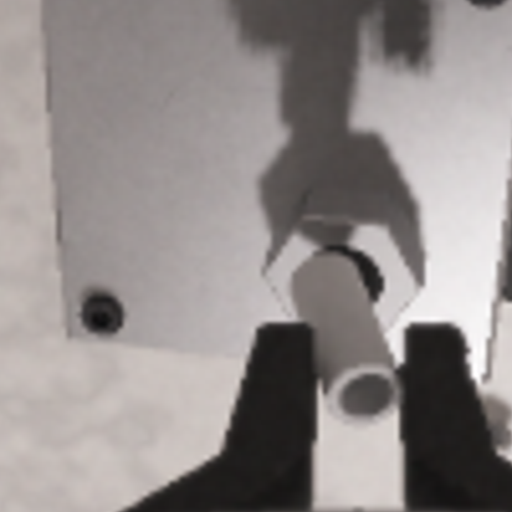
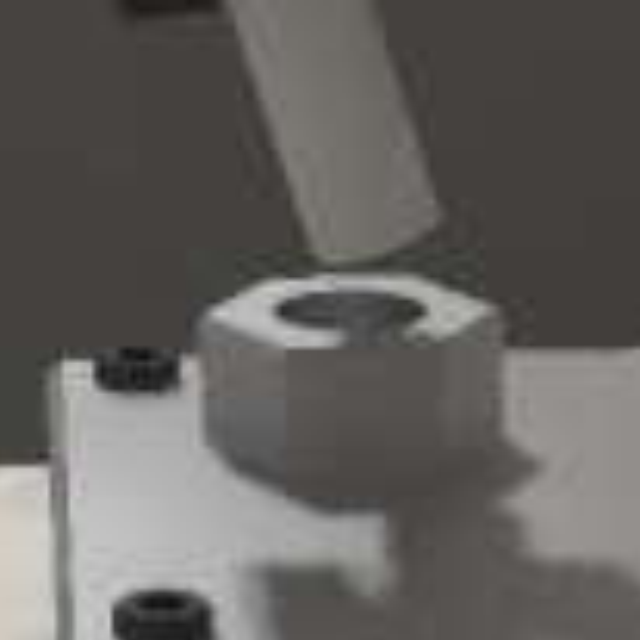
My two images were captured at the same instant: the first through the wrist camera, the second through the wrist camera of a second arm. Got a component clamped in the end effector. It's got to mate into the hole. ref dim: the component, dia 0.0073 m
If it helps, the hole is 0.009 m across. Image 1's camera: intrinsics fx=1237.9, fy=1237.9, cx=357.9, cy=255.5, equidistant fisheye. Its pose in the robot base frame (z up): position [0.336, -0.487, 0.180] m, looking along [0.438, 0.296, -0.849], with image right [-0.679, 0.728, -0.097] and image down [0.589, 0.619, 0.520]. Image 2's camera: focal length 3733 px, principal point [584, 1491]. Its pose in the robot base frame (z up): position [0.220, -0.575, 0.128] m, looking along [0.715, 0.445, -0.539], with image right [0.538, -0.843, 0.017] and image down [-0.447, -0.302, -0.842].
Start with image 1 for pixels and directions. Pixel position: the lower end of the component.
[324, 283]
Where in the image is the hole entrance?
[341, 281]
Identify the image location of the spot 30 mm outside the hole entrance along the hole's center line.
[304, 467]
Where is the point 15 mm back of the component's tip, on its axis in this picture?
[356, 369]
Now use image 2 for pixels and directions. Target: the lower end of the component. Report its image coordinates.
[377, 235]
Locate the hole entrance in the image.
[351, 310]
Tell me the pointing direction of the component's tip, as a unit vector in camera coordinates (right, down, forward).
[0.29, 0.77, 0.57]
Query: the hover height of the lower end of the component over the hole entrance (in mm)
4.9 mm
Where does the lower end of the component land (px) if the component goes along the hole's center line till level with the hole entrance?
[378, 323]
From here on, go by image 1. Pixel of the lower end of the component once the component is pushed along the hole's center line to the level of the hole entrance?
[330, 258]
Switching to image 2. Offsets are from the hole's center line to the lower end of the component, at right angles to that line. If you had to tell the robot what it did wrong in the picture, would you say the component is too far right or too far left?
I'd say it's too far right.
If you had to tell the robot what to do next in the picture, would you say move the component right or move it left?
I'd say move it left.
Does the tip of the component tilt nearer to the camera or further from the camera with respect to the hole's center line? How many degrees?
further, 2.8 deg
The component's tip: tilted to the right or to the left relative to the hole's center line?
right
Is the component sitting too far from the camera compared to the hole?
No
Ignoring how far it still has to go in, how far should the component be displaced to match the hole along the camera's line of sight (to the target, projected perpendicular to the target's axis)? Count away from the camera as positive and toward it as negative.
+2.6 mm
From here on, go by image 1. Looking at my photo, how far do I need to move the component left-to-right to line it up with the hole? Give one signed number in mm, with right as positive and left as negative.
+1.7 mm
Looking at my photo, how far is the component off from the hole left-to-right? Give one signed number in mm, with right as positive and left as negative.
-1.7 mm
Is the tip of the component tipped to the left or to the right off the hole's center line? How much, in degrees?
left, 17.8 deg
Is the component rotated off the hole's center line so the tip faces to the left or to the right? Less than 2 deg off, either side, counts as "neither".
left
